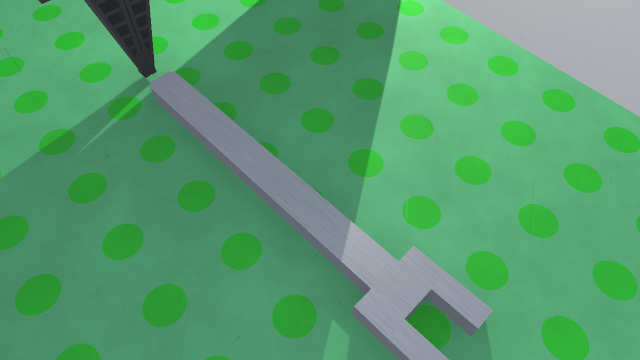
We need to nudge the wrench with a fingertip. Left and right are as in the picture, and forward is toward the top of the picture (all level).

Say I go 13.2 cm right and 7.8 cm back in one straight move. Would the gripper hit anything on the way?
Yes.
